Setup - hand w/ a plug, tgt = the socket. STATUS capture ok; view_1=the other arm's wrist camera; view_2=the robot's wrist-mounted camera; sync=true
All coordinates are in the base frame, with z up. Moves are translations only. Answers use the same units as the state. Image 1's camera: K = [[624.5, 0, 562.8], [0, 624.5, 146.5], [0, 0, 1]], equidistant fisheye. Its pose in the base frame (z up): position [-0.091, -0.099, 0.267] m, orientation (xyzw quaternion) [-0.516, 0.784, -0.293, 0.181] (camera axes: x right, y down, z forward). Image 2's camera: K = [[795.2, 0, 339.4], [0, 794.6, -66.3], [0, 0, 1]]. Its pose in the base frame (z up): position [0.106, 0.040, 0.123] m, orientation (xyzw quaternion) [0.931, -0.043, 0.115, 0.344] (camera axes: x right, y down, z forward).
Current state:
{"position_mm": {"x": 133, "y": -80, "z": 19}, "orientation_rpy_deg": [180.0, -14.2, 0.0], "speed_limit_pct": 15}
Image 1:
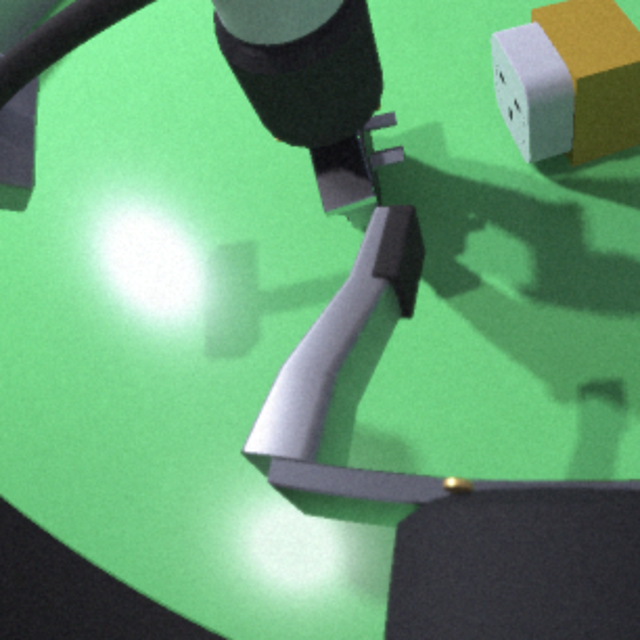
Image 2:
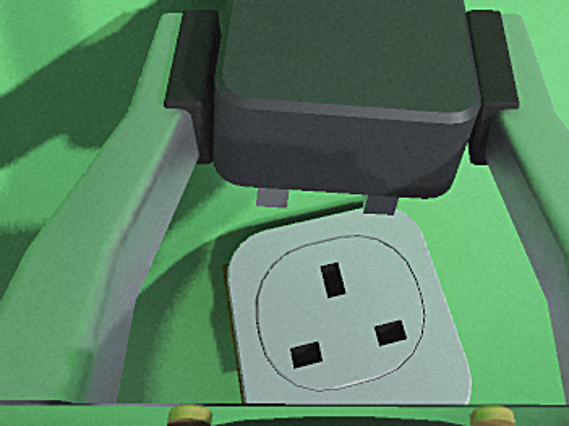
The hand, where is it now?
{"x": 133, "y": -80, "z": 19}
